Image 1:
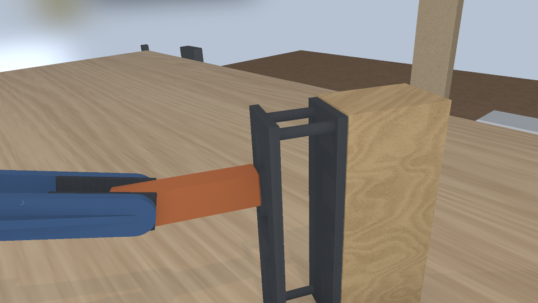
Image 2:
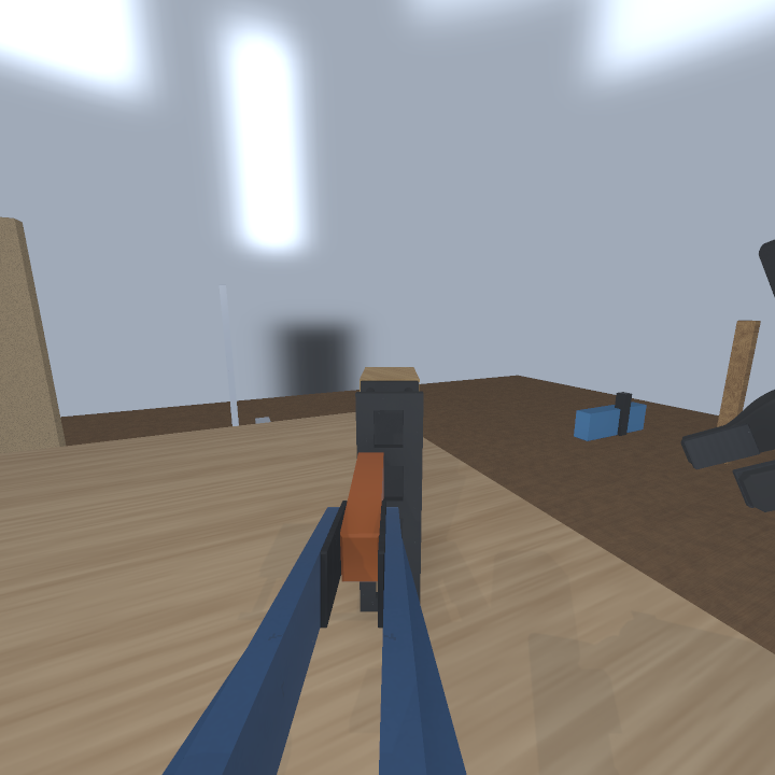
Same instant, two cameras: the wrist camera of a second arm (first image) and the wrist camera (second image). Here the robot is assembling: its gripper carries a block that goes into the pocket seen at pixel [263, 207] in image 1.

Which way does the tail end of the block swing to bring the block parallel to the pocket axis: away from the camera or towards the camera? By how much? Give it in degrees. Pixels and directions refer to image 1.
0°
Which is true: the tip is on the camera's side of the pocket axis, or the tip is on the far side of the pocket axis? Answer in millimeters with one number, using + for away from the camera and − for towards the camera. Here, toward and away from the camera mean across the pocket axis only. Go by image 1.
3.0
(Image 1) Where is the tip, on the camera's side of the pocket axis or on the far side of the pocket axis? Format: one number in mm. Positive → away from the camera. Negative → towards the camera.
3.0
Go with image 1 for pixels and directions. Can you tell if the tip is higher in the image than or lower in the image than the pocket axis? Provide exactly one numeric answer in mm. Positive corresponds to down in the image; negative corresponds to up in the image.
-11.6
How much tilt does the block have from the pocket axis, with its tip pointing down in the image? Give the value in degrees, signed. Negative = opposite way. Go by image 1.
0
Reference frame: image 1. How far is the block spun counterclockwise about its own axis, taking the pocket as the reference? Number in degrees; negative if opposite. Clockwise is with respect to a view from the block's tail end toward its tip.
0
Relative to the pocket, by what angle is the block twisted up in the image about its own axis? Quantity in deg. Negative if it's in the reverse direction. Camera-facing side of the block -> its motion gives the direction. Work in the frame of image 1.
0
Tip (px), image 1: (257, 184)
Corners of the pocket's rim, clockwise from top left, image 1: (258, 183), (266, 198), (268, 232), (260, 216)
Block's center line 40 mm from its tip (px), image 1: (174, 199)
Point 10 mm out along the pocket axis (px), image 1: (243, 211)
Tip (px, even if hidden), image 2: (371, 468)
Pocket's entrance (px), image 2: (388, 483)
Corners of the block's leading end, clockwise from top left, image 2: (360, 453), (381, 453), (382, 482), (360, 482)
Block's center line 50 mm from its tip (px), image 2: (364, 527)
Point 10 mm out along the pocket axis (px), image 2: (388, 493)
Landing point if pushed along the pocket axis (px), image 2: (371, 468)
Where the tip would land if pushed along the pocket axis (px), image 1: (257, 184)
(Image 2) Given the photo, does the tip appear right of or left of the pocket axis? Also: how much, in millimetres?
Left, 9.1 mm
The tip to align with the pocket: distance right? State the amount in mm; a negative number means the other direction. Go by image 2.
9.1
